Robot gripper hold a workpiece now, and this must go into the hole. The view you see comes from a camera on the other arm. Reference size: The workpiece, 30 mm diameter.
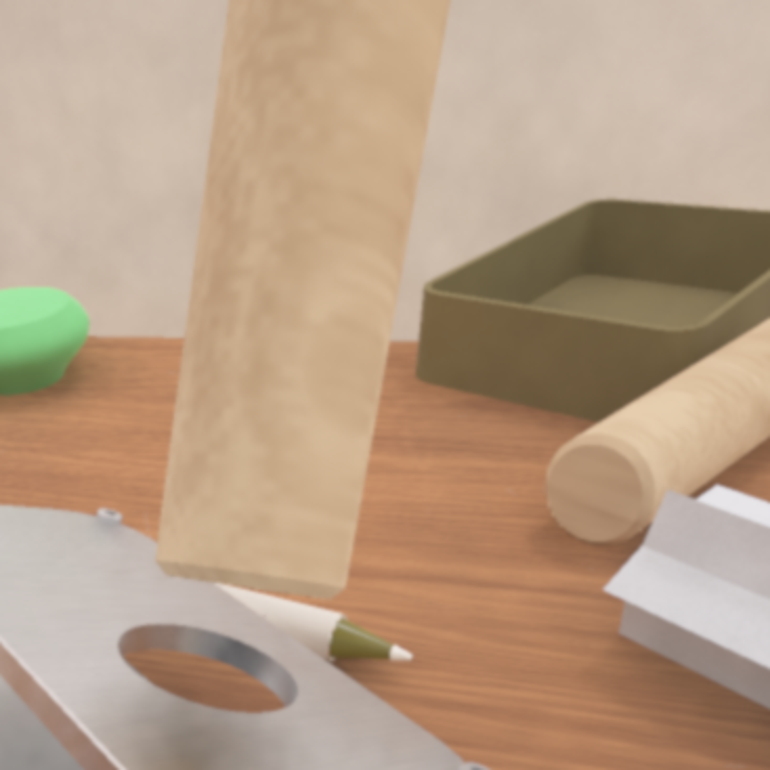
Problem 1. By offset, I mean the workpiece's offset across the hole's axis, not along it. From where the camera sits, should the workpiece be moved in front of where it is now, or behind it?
behind
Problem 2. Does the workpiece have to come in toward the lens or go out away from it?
out
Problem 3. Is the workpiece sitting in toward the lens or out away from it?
in
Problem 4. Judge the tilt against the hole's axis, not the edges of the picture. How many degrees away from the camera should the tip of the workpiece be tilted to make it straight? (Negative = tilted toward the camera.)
17°
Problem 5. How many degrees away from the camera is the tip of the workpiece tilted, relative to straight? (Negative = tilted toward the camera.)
-17°
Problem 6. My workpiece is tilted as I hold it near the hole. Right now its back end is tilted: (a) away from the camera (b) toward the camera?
a
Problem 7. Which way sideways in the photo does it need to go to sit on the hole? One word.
left
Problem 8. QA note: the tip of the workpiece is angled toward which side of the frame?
Right
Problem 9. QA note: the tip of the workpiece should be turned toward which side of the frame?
Left
